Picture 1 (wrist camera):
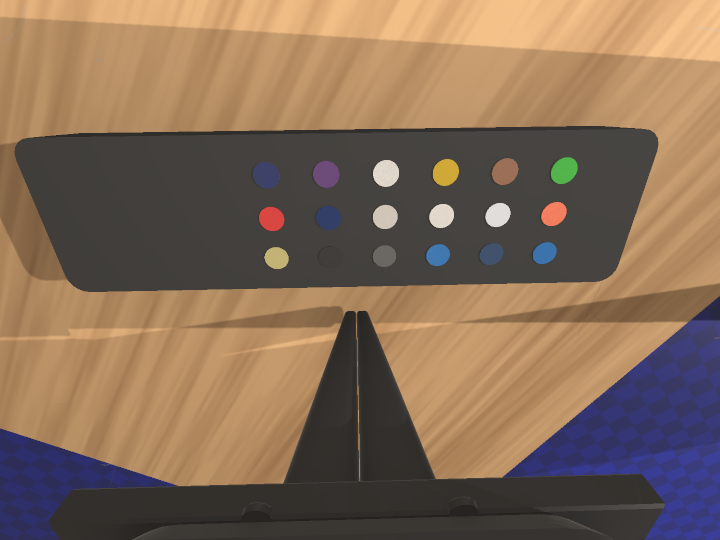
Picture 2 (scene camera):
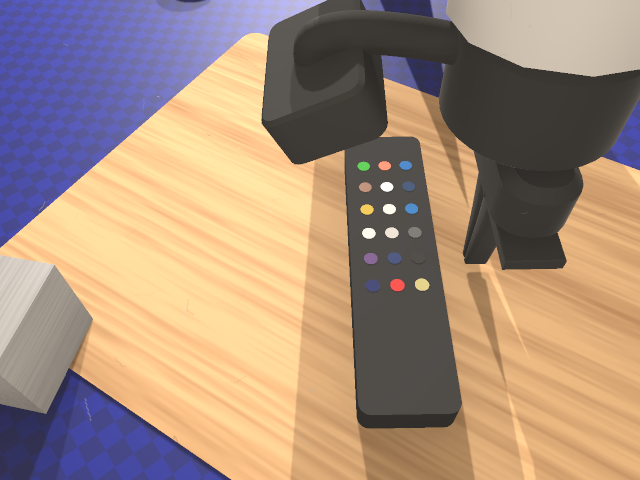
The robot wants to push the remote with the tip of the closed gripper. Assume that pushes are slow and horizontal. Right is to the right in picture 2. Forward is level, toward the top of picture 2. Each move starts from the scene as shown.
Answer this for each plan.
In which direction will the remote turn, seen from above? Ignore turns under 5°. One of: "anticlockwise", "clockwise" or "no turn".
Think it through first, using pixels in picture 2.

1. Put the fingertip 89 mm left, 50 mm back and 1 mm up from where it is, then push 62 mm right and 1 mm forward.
Center of mass: (392, 261)
Path: (304, 345) to (433, 343)
Looking along the push, its line passes 46 mm right of the center of mass.
Pushing on the right turns it counterclockwise.
Answer: anticlockwise

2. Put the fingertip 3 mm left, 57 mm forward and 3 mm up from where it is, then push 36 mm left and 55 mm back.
Center of mass: (392, 261)
Path: (454, 174) to (399, 251)
The line of the push goes through the center of mass.
The fingertip meets that side 56° from head-on, so it slides along it, and the force ends up right of the center of mass.
That turns it counterclockwise.
Answer: anticlockwise

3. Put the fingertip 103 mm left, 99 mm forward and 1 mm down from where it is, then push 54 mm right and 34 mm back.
Center of mass: (392, 261)
Path: (286, 133) to (373, 170)
Looking along the push, its line passes 55 mm left of the center of mass.
Pushing on the left turns it clockwise.
Answer: clockwise
